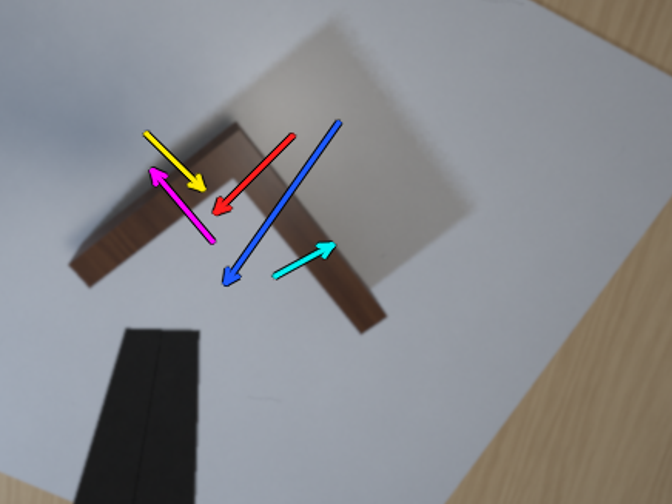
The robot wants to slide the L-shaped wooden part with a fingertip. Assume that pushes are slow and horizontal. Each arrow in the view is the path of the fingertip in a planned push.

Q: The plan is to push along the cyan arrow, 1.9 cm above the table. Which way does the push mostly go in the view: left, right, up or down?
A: right

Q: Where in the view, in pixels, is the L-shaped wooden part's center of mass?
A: (235, 220)

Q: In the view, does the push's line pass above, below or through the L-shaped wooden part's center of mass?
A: Below it

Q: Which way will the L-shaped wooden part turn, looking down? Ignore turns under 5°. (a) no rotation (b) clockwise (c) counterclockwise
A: c
